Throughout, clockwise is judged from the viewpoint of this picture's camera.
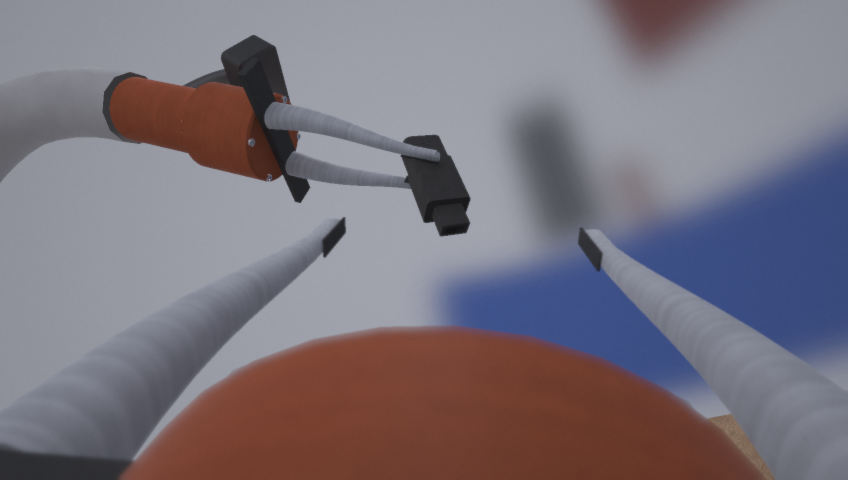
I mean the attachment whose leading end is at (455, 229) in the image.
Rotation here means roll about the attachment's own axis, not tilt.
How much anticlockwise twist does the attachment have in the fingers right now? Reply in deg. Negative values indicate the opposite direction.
-13
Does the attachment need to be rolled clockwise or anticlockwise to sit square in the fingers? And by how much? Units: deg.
13 degrees anticlockwise
